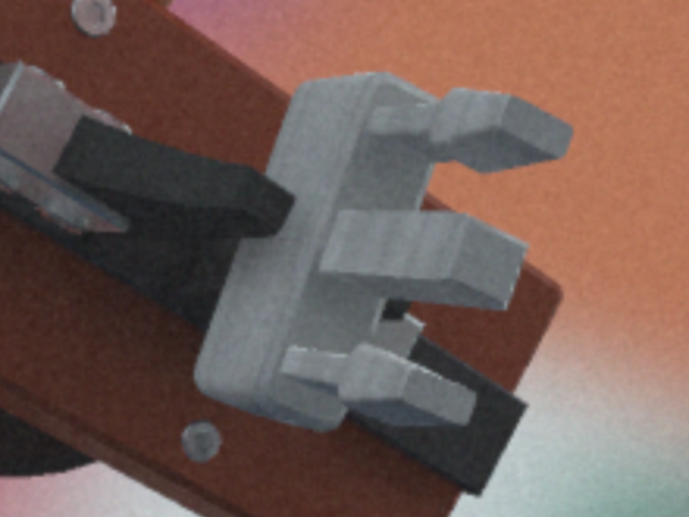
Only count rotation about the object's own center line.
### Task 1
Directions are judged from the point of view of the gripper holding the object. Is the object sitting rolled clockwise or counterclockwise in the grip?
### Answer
Clockwise
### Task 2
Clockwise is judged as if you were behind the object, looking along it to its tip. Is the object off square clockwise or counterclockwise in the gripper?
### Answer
Clockwise
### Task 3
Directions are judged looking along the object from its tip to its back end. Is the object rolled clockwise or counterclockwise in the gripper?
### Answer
Counterclockwise
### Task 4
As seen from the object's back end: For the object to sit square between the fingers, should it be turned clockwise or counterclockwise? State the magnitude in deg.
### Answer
Counterclockwise, 9 degrees
